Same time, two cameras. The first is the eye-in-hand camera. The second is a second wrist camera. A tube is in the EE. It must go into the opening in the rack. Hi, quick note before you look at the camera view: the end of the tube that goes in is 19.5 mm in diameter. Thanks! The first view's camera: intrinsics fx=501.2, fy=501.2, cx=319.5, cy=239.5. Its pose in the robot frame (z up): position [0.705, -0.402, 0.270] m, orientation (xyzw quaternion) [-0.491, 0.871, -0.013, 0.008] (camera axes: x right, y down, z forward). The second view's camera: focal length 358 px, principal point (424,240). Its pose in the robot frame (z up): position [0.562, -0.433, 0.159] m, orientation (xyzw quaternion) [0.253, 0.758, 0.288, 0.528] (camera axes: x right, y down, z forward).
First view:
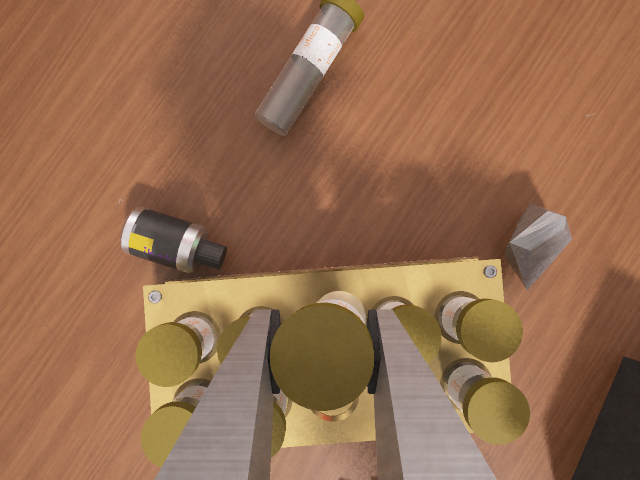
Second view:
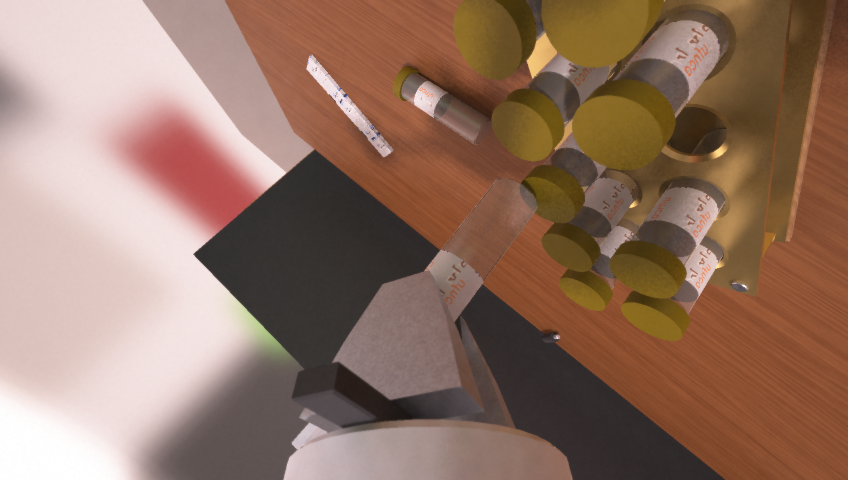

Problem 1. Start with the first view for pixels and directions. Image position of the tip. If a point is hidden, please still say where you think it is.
(339,317)
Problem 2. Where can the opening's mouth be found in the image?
(332,394)
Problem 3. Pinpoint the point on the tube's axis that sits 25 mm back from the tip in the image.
(335,326)
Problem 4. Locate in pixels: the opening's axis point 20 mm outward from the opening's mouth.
(334,408)
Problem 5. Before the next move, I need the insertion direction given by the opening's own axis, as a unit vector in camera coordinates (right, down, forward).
[0.00, 0.03, 1.00]
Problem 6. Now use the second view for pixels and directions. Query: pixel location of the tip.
(516,193)
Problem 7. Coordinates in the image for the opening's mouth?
(689,134)
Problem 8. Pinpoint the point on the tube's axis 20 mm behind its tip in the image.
(487,232)
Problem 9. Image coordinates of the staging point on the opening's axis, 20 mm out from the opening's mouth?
(661,172)
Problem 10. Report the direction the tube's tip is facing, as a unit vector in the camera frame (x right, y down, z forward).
[0.61, -0.76, 0.22]
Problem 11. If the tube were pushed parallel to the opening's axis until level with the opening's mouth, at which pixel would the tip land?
(577,123)
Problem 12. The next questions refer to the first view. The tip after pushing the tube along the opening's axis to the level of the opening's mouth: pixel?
(335,305)
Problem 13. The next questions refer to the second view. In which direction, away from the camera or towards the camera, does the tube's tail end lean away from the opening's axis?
Away
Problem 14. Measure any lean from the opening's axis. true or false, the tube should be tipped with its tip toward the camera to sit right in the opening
false
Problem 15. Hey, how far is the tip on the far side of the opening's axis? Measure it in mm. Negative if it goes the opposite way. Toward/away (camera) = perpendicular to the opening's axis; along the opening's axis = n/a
+22
